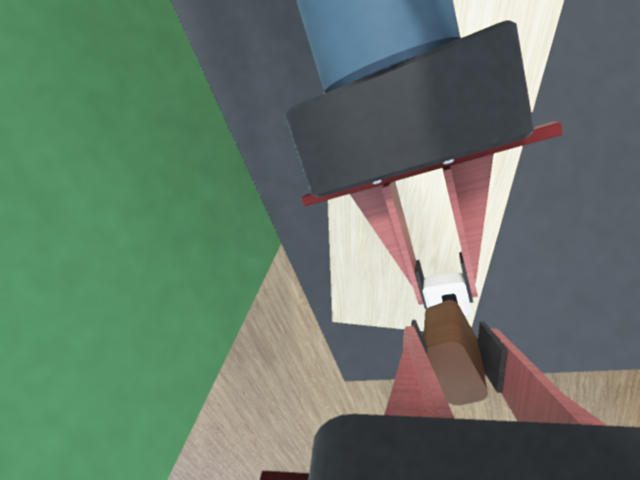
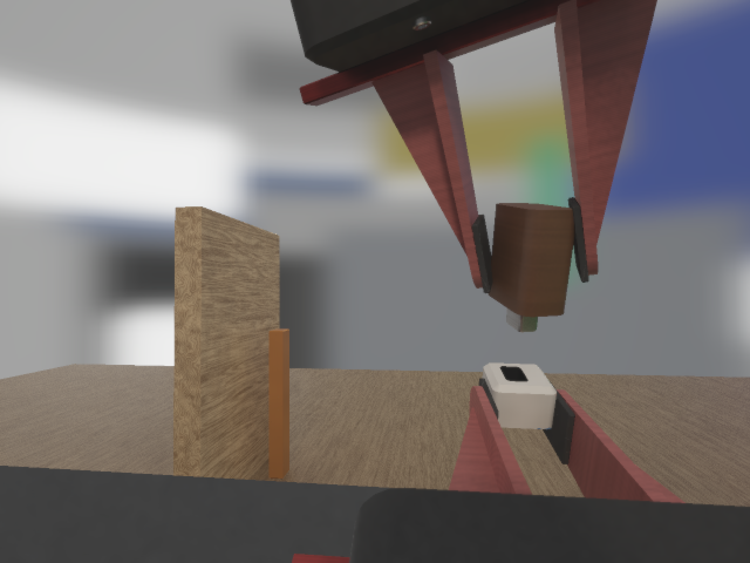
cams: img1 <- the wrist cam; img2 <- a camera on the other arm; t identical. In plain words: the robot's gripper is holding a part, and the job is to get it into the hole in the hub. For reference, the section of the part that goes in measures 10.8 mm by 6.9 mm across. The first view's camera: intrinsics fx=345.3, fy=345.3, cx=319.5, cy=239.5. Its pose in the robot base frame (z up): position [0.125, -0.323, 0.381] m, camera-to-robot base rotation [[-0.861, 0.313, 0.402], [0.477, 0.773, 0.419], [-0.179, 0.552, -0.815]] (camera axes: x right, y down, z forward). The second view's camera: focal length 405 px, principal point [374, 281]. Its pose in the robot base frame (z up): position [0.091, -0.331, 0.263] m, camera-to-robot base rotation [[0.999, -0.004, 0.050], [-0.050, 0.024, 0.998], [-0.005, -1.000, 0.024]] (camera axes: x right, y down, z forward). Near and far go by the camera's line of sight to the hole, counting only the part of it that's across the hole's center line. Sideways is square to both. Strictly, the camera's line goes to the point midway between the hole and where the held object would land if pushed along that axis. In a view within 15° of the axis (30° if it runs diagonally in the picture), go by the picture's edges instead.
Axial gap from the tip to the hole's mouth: 19.6 mm
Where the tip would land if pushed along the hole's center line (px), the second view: [515, 376]
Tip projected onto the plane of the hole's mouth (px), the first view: [449, 300]

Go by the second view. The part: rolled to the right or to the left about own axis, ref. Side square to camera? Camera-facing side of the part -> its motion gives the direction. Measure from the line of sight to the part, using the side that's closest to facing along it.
Right

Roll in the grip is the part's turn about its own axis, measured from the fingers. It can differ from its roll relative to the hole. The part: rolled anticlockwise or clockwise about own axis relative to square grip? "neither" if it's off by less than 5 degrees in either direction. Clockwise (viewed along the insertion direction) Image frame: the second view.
Anticlockwise
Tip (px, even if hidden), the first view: [450, 318]

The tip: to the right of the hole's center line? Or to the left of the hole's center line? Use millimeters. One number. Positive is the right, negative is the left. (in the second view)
0.7
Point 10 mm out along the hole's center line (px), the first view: [451, 312]
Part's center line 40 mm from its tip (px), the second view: [533, 213]
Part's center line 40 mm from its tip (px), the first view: [454, 370]

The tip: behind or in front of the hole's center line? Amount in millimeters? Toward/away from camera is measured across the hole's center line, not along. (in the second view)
In front, 2.0 mm

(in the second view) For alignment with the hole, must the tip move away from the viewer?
Yes
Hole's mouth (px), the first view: [450, 303]
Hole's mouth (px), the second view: [513, 373]
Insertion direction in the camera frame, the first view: [0.31, -0.31, 0.90]

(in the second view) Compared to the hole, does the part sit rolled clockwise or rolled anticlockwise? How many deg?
Anticlockwise, 13.0 degrees

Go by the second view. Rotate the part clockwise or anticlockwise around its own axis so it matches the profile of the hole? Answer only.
Clockwise
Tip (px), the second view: [520, 326]
